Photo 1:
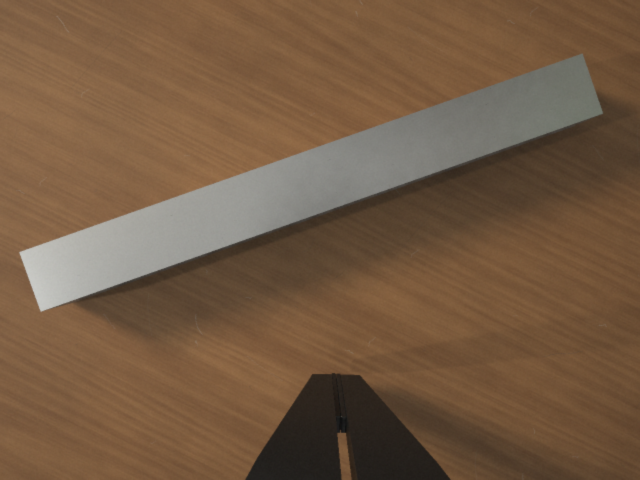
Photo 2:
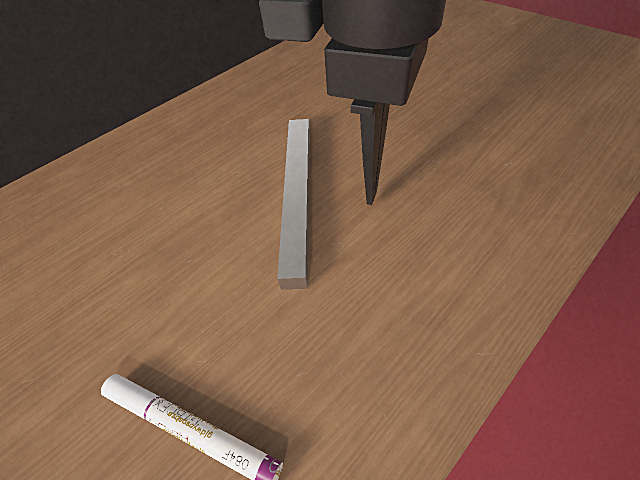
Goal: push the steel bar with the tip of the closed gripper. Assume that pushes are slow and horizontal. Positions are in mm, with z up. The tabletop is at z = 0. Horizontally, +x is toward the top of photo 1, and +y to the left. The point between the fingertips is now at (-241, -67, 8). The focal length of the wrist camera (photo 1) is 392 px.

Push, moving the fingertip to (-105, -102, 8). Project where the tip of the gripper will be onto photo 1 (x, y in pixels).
(426, 33)

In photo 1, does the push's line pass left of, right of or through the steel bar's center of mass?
Right of it

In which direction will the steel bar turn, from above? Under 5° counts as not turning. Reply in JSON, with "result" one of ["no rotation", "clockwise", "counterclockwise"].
{"result": "counterclockwise"}

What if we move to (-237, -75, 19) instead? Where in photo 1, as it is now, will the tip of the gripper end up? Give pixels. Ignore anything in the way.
(360, 379)

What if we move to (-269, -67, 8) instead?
(335, 449)

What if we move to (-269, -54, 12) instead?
(304, 455)

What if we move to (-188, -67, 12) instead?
(336, 244)
